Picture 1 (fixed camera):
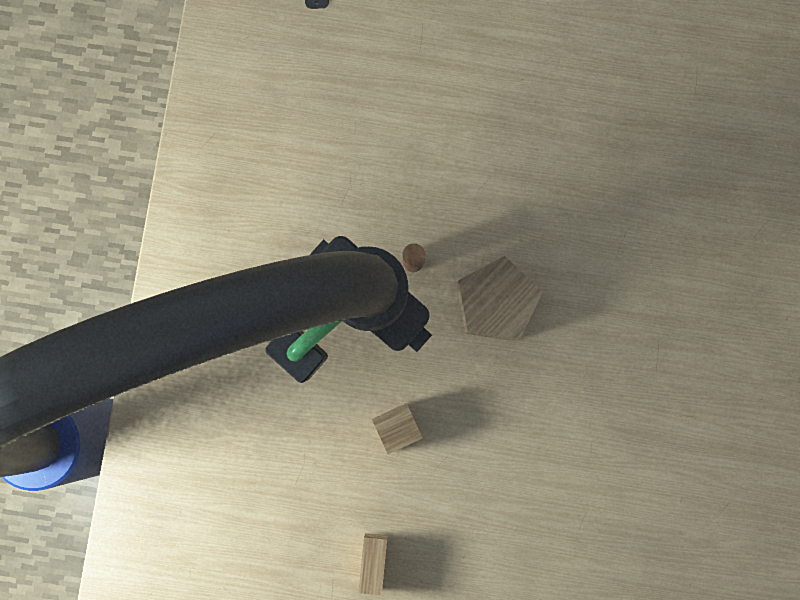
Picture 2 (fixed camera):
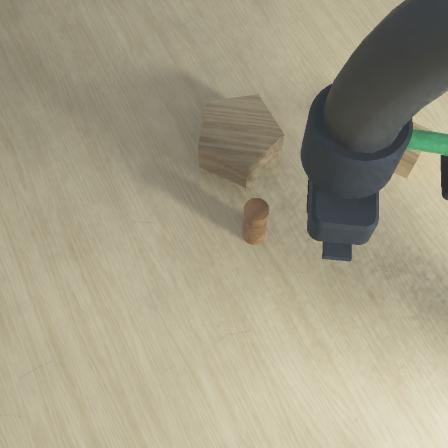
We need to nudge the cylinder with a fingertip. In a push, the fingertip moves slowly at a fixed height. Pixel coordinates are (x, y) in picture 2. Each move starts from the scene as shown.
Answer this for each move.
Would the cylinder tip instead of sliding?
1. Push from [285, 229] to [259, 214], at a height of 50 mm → Yes.
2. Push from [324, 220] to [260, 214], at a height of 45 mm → Yes.
